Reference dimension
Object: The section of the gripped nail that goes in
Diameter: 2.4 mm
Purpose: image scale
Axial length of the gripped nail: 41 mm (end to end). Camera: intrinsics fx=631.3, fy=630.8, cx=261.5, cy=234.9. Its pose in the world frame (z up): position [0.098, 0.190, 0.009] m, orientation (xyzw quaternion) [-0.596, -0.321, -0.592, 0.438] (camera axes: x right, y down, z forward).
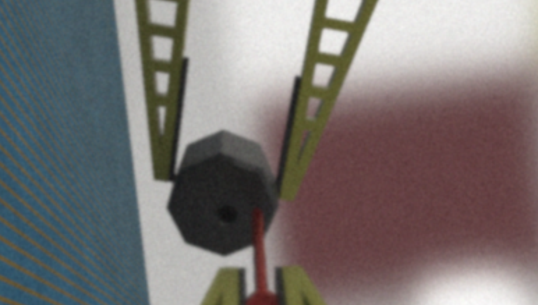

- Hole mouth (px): (226, 215)
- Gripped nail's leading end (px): (256, 207)
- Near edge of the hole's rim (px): (226, 206)
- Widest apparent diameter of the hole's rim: 19 px
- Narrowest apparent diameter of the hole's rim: 17 px
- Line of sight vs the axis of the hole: 23°
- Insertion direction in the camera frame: [-0.03, -0.42, 0.91]
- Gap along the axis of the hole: 0.0002 m
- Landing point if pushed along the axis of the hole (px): (256, 207)
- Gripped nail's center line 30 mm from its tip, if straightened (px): (260, 273)
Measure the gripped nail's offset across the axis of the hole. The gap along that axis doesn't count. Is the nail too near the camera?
Yes
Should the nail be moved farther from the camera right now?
Yes
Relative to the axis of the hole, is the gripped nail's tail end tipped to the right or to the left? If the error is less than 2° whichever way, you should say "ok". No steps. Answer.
ok
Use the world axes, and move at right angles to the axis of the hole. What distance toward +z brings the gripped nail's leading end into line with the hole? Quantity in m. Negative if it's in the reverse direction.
-0.0067
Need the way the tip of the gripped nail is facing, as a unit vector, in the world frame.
[0.00, 0.99, 0.10]
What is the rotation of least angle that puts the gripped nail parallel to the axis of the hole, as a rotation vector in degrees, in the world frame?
[0, 0, 0]
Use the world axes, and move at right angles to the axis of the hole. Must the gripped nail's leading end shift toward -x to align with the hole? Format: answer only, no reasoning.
No
